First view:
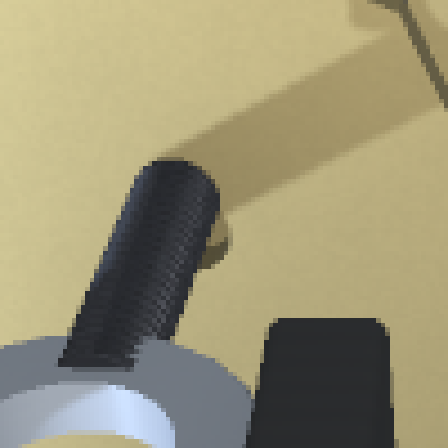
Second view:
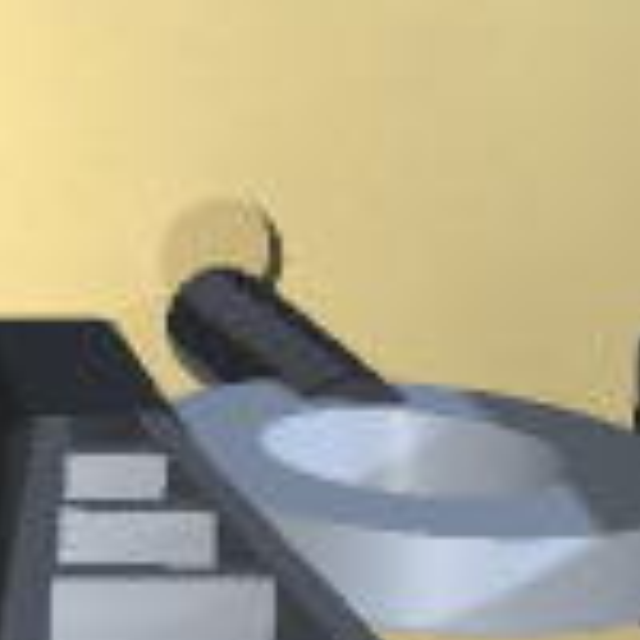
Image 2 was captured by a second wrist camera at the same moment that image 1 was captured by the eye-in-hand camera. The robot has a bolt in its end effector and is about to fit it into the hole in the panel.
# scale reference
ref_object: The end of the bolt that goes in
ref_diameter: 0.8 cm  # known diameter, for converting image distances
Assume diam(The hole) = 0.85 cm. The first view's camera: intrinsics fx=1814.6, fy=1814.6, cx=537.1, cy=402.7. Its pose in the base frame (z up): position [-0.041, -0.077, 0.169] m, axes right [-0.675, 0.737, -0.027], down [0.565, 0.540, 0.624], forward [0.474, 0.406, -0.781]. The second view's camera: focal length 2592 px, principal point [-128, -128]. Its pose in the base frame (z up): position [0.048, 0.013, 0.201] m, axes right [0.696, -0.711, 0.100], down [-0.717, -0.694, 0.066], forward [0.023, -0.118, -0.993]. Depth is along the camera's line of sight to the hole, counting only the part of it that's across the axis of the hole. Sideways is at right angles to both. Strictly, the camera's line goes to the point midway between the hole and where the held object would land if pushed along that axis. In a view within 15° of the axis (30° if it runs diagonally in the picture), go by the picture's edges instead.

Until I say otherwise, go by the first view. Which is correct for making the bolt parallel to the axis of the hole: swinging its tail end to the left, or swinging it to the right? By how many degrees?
1° right

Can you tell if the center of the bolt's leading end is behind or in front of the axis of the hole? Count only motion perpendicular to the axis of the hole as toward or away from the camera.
In front

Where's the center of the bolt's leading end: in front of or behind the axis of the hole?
In front

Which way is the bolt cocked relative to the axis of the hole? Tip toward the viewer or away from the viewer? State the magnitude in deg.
1° toward

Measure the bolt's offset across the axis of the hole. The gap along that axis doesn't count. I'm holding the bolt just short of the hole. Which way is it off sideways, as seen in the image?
Left.

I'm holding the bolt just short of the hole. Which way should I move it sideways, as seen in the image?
Right.

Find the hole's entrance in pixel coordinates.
[184, 232]

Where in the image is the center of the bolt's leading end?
[177, 194]

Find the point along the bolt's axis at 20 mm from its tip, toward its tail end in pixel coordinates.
[125, 327]

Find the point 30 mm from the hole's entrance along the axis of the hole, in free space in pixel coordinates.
[115, 445]

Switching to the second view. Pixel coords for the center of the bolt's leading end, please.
[221, 322]

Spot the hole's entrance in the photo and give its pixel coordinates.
[221, 259]

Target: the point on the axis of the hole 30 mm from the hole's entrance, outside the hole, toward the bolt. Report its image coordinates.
[348, 375]

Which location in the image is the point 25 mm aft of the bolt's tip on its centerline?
[334, 425]

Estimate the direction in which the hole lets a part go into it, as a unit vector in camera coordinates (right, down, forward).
[-0.10, -0.07, 0.99]

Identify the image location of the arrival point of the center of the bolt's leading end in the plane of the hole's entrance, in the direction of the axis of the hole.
[220, 321]

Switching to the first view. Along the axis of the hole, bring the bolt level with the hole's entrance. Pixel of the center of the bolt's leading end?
[177, 192]
